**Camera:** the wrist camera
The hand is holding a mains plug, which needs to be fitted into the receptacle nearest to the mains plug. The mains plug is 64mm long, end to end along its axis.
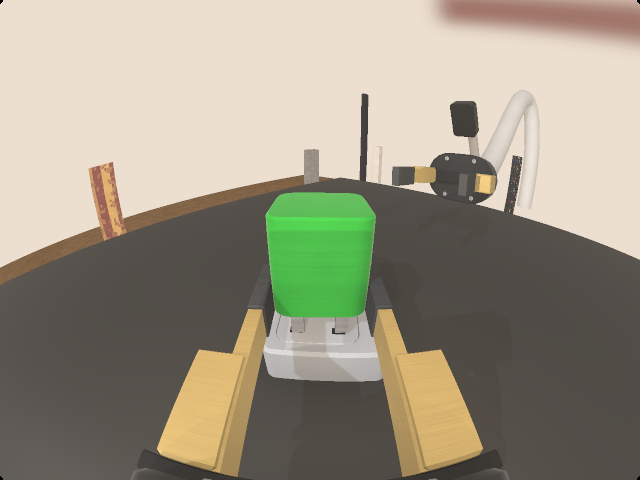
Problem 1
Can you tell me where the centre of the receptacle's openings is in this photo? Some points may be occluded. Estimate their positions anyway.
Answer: (318, 318)
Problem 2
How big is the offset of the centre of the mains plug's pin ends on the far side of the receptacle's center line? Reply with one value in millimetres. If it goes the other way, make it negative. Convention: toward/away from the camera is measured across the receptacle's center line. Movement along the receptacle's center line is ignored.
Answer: -1.3
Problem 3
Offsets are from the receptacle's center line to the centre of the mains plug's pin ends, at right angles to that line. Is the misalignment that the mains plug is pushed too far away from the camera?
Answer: No
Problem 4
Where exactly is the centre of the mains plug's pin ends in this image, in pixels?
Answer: (319, 318)
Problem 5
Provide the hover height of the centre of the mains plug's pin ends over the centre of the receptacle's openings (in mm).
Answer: 1.2 mm
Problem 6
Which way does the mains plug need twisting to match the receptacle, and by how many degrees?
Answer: Clockwise, 3°
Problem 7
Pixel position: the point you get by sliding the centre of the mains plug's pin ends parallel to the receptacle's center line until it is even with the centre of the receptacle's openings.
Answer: (319, 320)
